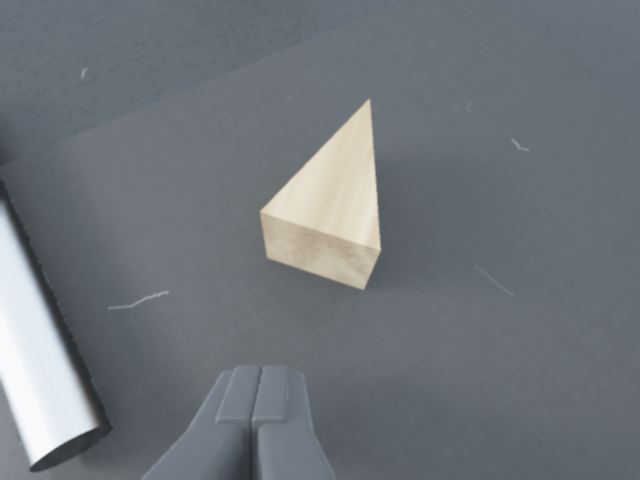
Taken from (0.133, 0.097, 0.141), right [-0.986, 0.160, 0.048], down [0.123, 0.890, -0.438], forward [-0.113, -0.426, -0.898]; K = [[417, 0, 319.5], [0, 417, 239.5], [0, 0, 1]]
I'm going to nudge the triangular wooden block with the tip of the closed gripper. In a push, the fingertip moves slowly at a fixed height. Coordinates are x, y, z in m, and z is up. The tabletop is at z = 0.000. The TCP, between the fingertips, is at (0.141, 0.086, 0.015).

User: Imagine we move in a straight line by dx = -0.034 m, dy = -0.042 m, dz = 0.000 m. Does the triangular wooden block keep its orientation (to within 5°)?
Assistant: No

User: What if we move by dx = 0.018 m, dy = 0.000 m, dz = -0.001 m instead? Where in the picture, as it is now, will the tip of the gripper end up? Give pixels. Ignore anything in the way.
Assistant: (199, 417)
